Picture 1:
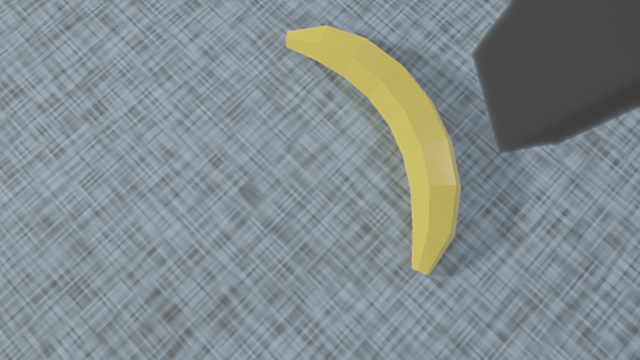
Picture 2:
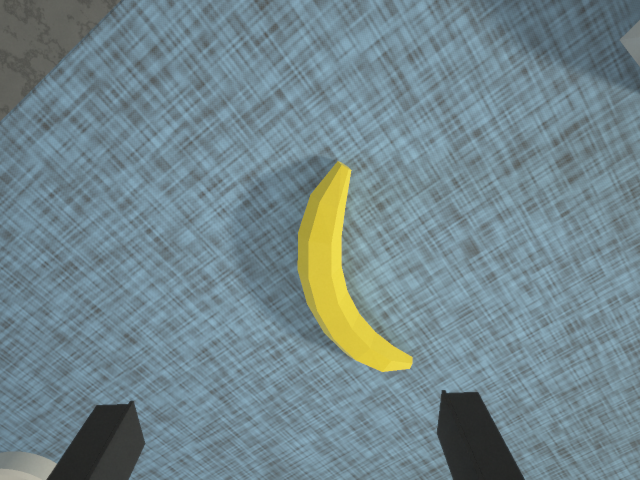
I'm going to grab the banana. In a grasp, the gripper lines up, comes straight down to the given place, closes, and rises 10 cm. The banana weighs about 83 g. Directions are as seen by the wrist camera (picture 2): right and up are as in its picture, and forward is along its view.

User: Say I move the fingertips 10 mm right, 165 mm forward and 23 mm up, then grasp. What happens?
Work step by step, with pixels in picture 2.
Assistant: Open fingertips: (260, 282) and (381, 278)
Their height above the table: 8 mm
Way in: clear.
The fingers overlap it by 19 mm from their tips.
Width at the pads: 34 mm
Once gripped, the pads press on it head-on.
Weight: about 83 g
Center of mass: (340, 292), 13 mm horizontally from the middle of where it's gripped
The pads can hold that.
Answer: It's held firmly, and lifts cleanly.

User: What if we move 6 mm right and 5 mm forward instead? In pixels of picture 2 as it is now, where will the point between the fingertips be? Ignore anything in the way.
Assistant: (310, 409)

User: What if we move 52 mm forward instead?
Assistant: (299, 361)

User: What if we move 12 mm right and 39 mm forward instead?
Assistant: (328, 371)

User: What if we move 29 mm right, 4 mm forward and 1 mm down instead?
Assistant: (387, 416)

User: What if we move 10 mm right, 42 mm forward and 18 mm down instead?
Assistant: (322, 413)

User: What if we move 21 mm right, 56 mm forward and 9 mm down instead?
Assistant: (346, 378)

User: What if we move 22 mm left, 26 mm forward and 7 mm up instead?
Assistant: (235, 365)
